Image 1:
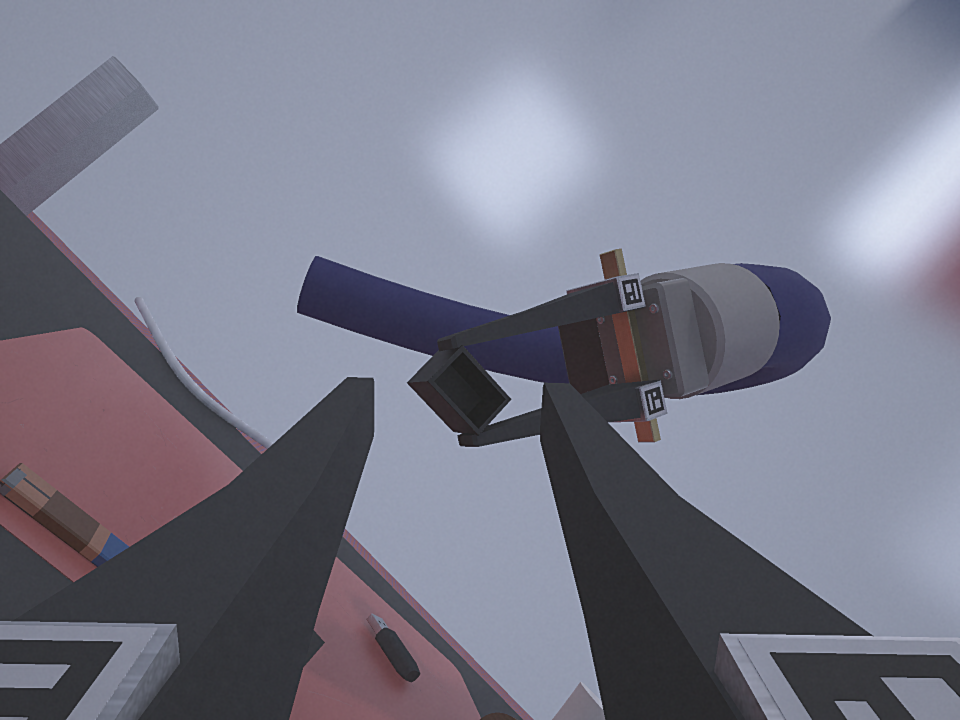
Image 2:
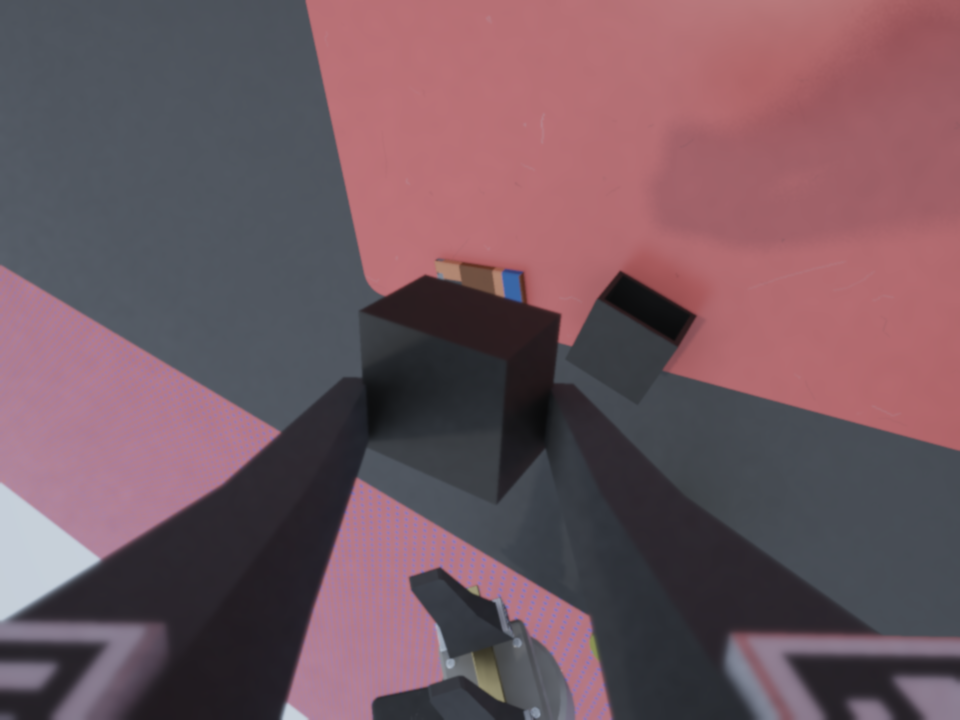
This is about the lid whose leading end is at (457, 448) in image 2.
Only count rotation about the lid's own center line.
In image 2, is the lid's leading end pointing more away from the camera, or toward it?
Away

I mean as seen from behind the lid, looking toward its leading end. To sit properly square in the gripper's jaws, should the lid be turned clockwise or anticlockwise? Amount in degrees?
32° anticlockwise

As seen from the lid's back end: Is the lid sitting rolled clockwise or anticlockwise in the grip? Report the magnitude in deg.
32° clockwise

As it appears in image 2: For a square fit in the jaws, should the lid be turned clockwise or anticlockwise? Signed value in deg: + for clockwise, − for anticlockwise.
-32
